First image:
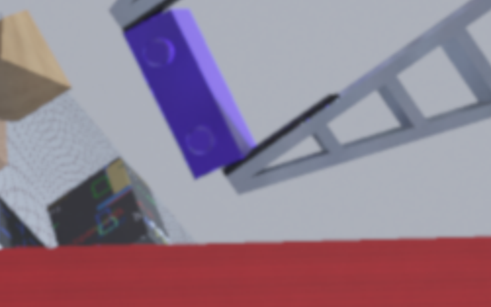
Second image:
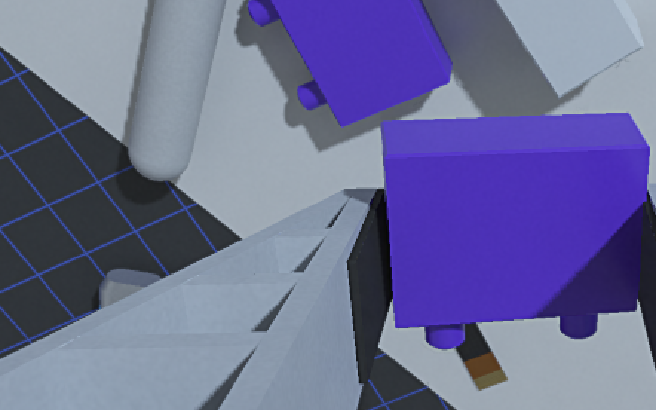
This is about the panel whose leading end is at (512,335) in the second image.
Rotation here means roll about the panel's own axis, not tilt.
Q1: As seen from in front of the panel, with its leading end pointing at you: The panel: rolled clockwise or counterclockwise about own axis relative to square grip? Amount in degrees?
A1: 9° clockwise
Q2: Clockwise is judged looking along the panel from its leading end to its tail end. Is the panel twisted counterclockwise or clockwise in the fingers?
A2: clockwise
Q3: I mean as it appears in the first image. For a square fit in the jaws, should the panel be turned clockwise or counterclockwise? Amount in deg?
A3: 9° counterclockwise
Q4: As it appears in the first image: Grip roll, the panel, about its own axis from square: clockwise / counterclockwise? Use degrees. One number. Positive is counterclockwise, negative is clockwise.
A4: -9
